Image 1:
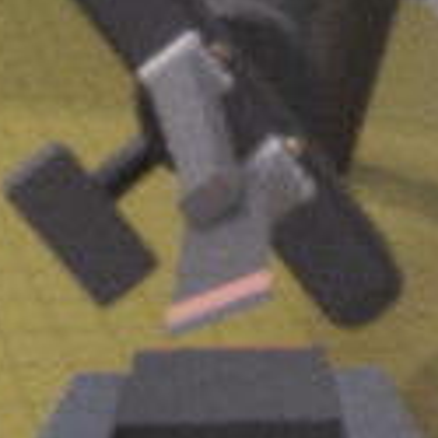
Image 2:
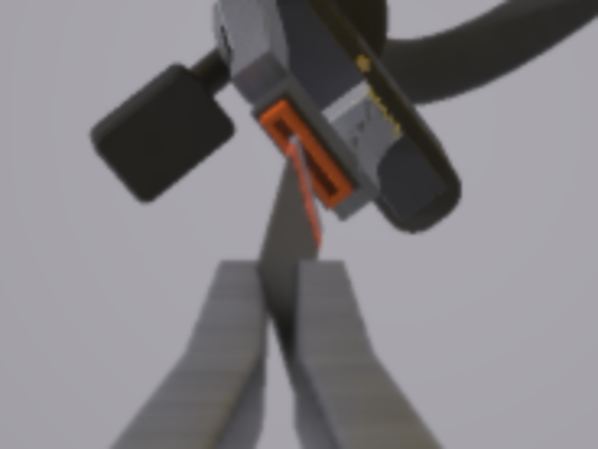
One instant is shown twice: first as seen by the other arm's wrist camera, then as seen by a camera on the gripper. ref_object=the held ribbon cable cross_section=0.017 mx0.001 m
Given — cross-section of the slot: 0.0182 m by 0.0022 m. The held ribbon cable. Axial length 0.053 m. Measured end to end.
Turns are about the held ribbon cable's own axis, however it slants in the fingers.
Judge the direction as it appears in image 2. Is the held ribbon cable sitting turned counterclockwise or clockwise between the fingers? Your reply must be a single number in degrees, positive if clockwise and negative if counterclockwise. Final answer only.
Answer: -15
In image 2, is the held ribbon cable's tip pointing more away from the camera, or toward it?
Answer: away
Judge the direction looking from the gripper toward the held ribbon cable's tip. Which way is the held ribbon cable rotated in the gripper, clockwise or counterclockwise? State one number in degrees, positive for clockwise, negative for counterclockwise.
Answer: -15
